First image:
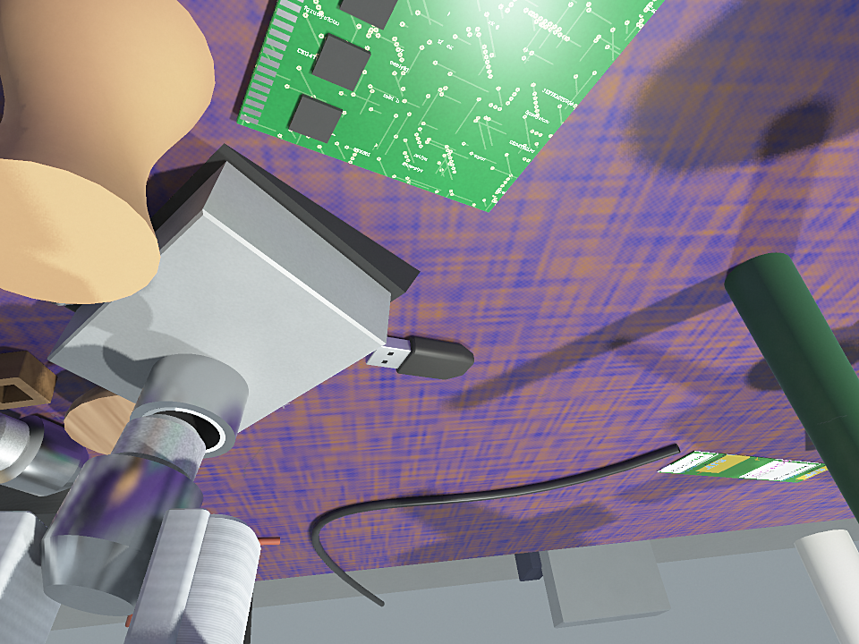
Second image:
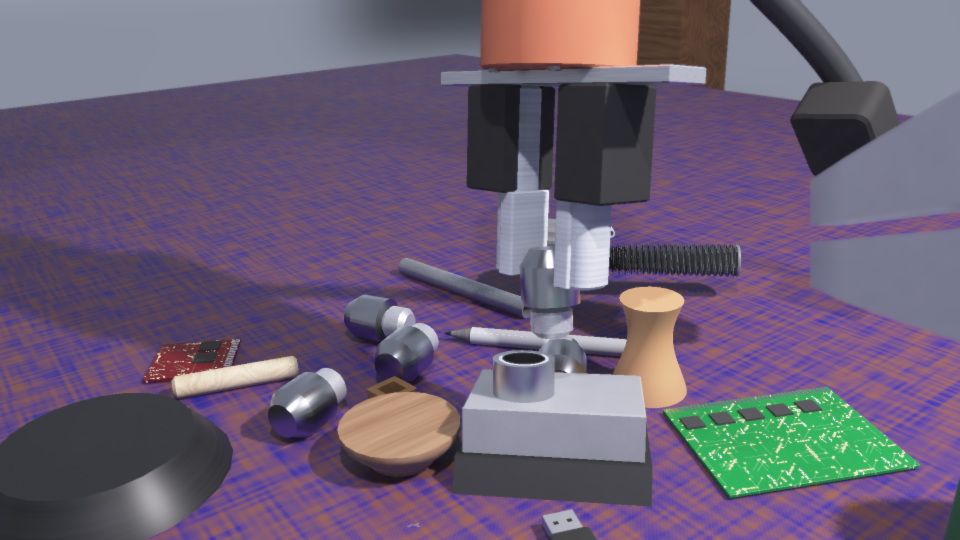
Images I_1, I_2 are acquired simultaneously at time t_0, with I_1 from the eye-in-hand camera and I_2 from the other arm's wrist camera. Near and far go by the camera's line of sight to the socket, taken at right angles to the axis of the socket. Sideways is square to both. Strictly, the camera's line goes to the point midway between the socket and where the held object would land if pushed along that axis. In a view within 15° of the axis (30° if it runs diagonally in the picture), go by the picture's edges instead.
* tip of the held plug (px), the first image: (170, 430)
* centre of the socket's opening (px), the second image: (523, 358)
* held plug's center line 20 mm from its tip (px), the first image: (131, 512)
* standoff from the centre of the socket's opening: 8 mm
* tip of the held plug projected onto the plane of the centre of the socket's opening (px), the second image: (552, 354)
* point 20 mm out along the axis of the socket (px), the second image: (524, 311)
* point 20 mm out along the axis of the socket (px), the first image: (156, 504)
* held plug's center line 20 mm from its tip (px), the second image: (550, 289)
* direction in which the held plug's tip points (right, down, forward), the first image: [0.09, -0.72, 0.69]
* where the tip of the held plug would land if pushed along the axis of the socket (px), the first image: (181, 400)
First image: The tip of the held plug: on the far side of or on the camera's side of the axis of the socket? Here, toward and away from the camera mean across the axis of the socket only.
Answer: camera's side
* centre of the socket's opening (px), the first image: (183, 431)
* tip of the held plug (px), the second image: (552, 335)
